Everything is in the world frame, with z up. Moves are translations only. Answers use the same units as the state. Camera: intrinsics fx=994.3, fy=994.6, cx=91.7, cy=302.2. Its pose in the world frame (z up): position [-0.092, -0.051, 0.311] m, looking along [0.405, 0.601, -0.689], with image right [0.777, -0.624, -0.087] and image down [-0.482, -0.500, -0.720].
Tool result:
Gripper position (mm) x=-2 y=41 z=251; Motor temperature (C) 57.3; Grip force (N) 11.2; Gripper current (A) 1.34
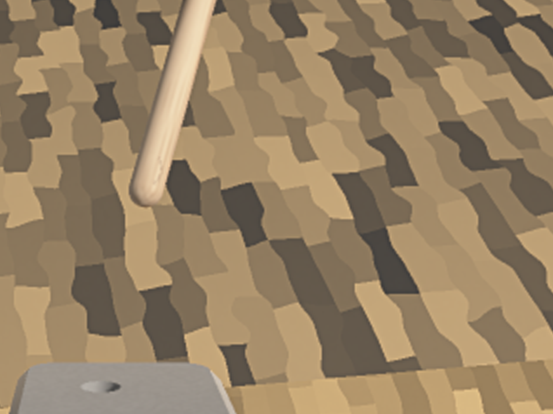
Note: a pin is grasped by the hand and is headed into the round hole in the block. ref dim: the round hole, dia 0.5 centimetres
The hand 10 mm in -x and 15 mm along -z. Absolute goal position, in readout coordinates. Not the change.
x=-12 y=41 z=236
